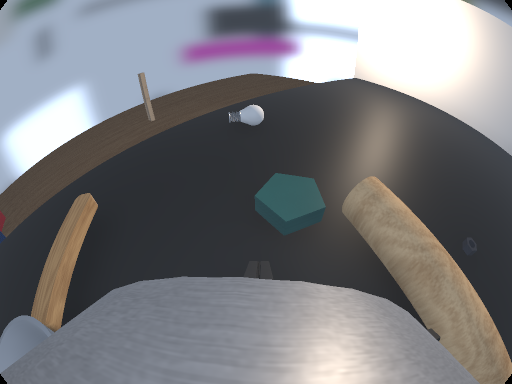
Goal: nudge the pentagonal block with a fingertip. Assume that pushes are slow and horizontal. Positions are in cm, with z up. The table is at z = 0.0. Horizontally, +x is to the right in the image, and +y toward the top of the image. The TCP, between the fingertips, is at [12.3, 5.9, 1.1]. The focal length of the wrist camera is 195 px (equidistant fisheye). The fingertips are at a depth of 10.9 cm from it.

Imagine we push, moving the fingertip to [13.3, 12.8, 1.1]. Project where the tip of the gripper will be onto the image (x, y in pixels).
[270, 190]

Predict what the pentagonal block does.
It slides, and turns clockwise by about 35° (seen from above).

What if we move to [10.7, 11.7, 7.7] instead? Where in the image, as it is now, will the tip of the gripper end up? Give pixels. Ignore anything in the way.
[228, 120]

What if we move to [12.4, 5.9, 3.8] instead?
[261, 245]

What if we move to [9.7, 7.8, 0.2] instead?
[221, 248]

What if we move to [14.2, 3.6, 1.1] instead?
[294, 304]
